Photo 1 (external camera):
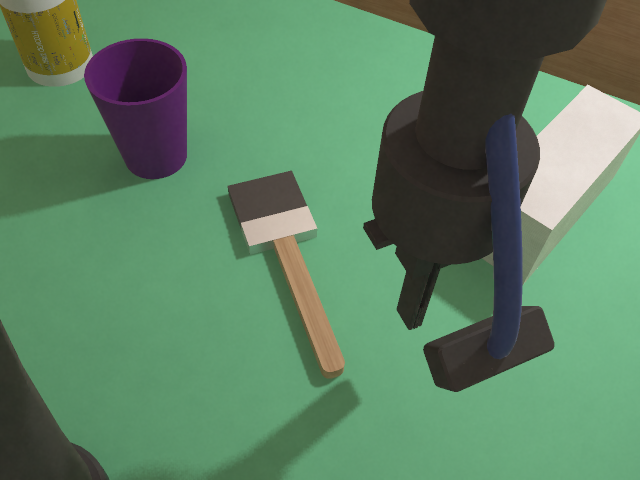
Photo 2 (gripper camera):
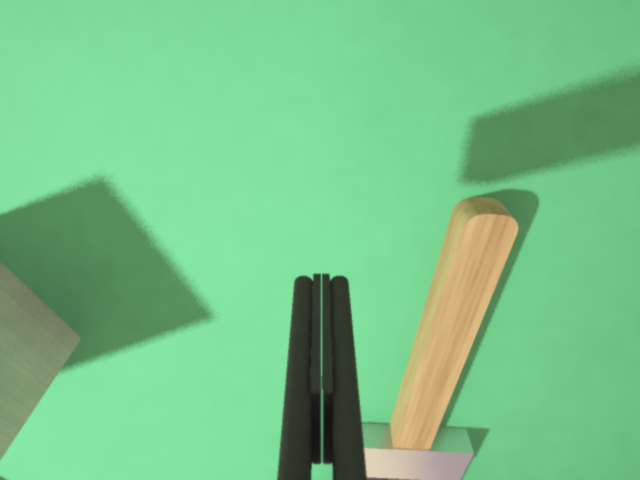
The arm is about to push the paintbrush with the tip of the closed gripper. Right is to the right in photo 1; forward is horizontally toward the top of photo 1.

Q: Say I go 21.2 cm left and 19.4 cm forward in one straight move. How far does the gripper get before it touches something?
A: About 24.5 cm
